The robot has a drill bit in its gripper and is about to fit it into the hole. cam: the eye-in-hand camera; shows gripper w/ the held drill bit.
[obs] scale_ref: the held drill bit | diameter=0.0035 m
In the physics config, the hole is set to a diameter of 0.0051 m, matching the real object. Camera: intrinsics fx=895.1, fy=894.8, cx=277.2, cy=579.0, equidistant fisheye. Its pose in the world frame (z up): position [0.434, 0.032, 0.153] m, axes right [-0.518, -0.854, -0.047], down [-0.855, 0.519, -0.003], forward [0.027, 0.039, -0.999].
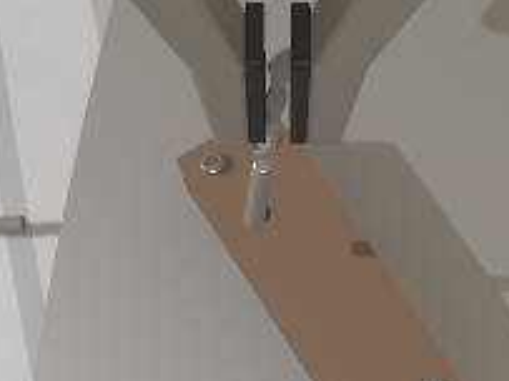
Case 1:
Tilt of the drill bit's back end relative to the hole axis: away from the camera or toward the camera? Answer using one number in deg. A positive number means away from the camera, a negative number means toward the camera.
-1.5

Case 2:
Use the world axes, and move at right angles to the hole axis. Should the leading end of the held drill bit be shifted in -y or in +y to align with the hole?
-y

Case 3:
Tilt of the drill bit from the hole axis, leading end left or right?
Left

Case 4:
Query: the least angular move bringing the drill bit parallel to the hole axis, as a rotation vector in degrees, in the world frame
[-6, 4, 0]

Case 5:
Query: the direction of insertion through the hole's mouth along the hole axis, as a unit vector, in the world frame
[0.00, 0.00, -1.00]

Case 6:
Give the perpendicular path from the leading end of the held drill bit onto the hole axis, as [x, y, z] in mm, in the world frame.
[6.2, -3.9, 0.0]

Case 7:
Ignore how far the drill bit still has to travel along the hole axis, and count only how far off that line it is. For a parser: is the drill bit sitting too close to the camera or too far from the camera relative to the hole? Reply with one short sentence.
It is too close to the camera.

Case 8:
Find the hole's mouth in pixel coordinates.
(258,212)

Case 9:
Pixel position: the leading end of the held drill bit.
(253,223)

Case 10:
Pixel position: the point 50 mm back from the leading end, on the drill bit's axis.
(276,84)

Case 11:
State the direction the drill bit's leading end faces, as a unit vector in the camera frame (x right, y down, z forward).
[-0.09, 0.00, 1.00]

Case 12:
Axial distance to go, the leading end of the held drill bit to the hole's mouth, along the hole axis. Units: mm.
11.2 mm

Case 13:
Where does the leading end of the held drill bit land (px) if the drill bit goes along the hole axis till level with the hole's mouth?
(257,245)
